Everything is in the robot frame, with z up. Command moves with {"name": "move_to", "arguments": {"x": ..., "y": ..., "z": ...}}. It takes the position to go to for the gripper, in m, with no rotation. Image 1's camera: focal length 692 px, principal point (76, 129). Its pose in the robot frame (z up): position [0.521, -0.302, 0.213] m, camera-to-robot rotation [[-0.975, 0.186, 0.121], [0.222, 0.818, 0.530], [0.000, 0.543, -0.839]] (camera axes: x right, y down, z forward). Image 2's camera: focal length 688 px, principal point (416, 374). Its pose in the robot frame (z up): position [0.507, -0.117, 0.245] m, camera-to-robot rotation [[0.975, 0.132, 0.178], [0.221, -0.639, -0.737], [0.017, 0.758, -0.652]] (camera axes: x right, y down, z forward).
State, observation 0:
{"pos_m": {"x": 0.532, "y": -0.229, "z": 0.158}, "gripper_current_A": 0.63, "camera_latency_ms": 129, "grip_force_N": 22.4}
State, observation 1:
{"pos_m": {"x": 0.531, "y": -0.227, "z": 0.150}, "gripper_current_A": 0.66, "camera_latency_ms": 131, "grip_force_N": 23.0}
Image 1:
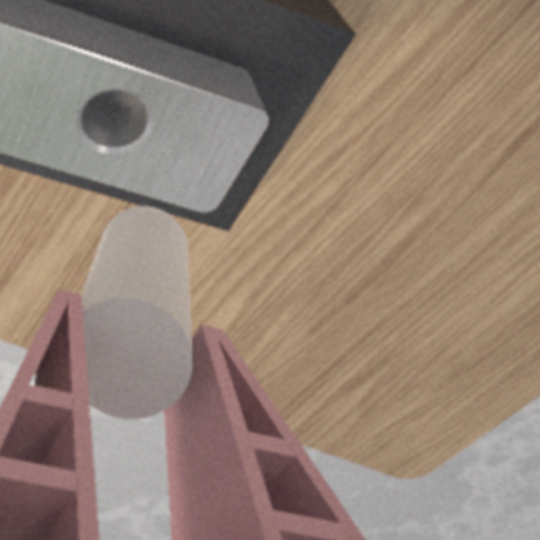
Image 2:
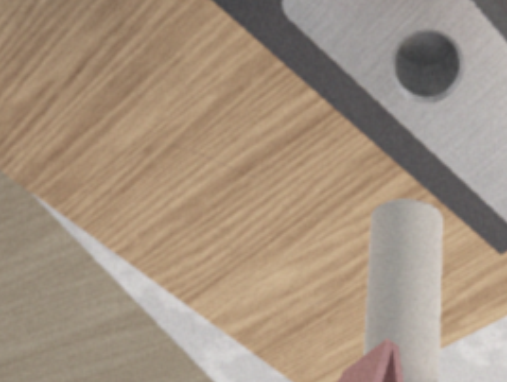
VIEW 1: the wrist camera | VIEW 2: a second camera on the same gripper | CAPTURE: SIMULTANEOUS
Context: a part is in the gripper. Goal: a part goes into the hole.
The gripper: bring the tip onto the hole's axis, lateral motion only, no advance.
{"name": "move_to", "arguments": {"x": 0.536, "y": -0.219, "z": 0.150}}
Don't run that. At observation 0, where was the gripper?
{"x": 0.532, "y": -0.229, "z": 0.158}
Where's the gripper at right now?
{"x": 0.531, "y": -0.227, "z": 0.150}
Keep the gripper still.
{"name": "move_to", "arguments": {"x": 0.531, "y": -0.227, "z": 0.150}}
